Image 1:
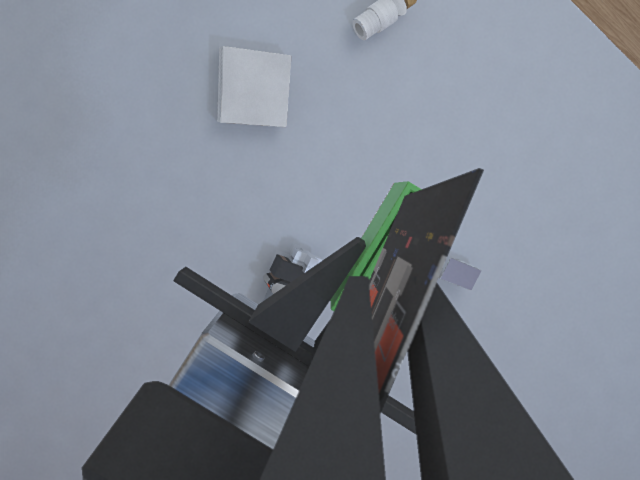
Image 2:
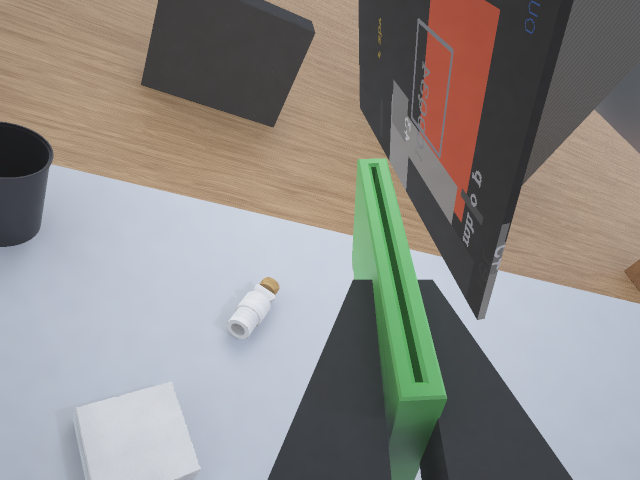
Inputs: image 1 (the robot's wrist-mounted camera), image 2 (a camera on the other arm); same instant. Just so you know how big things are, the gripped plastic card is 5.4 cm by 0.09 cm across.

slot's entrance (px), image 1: (376, 250)
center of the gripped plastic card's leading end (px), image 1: (376, 265)
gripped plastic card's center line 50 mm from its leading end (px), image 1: (393, 285)
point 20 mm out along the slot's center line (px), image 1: (383, 258)
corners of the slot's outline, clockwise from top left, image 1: (409, 193), (412, 195), (344, 306), (341, 305)
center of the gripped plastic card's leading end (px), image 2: (405, 185)
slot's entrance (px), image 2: (391, 248)
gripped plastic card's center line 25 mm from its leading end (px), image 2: (416, 16)
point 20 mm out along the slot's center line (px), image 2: (404, 162)
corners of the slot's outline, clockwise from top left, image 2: (371, 167), (376, 167), (422, 373), (414, 373)
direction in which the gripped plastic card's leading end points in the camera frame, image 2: [0.07, 0.73, 0.68]
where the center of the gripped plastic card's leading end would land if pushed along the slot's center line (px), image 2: (393, 262)
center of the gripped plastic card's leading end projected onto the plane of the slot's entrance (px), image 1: (371, 258)

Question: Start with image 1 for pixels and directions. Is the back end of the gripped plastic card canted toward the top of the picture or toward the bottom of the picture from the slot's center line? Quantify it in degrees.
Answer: up, 4°

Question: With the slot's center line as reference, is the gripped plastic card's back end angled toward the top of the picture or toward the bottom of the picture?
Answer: up

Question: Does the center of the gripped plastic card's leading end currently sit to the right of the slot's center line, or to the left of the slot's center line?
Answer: left

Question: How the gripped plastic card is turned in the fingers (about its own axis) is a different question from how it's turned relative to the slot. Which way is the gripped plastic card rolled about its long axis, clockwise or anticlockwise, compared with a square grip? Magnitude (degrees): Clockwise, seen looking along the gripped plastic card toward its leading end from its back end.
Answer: clockwise, 22°

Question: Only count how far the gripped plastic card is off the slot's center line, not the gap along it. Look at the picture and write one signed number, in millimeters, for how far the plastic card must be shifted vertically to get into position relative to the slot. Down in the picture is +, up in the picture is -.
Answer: -3.0 mm

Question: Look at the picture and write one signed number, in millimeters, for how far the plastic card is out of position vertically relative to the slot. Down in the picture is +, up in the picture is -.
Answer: +3.0 mm

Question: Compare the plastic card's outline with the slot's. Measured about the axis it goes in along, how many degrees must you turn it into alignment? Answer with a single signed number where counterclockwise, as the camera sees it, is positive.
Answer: -8 degrees

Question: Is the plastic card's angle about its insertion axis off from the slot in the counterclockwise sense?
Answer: Yes.

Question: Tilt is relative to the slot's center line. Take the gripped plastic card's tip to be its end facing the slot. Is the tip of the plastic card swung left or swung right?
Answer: It's swung right.

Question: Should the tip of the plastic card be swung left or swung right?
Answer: It should be swung left.
